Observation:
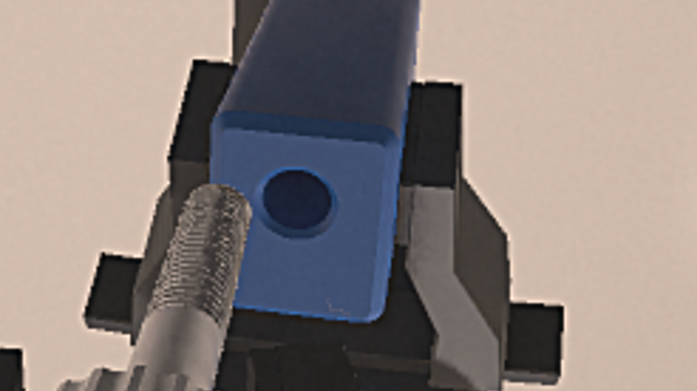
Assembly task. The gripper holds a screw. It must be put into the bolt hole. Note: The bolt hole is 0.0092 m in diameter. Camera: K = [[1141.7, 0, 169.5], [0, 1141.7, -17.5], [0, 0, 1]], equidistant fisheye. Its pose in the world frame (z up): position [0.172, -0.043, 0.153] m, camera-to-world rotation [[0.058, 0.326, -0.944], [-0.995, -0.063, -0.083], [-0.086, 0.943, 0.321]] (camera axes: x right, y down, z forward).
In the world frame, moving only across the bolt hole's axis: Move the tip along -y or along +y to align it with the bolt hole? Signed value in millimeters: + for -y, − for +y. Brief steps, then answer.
Move right ≈ 8.6 mm, along [0.29, -0.94, 0.17]
Move to the far side ≈ 6.4 mm, along [-0.10, 0.15, 0.98]
y: 8.6 × -0.94 + 6.4 × 0.15 = -7.1 mm
So: +7.1

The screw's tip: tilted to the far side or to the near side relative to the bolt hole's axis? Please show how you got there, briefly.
Tip at (217, 212)
30 mm back along its center line: (176, 355)
If it were straight, that would be at (148, 376)
The difference has a component of 27.2 px to the near side
At about 7.94 px/mm, that's 27.2 / 7.94 = 3.4 mm
Its tail end leans asin(3.4 / 30) = 7° that way, so its tip points to the far side
So: Far side

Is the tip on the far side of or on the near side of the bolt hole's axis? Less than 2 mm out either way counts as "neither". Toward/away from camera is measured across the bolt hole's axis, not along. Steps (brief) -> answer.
Tip at (217, 212), bolt hole at (295, 203)
Gap along the axis ≈ 17.5 mm
Pushed straight in, it lands at (246, 142)
Its miss has a component of 42.1 px to the near side
Scale that way ≈ 6.61 px/mm
Offset = 42.1 / 6.61 = 6.4 mm
So: Near side

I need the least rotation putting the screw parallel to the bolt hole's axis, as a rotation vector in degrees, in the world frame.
[2, -6, 5]

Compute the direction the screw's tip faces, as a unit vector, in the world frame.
[-0.97, -0.22, 0.05]

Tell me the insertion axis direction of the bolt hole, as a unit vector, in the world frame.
[-0.95, -0.30, -0.05]

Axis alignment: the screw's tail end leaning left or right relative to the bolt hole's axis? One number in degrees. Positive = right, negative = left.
+3
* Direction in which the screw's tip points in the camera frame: [0.16, -0.25, 0.95]
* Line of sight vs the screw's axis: 27 deg
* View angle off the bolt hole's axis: 32 deg
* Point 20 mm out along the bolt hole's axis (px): (269, 291)
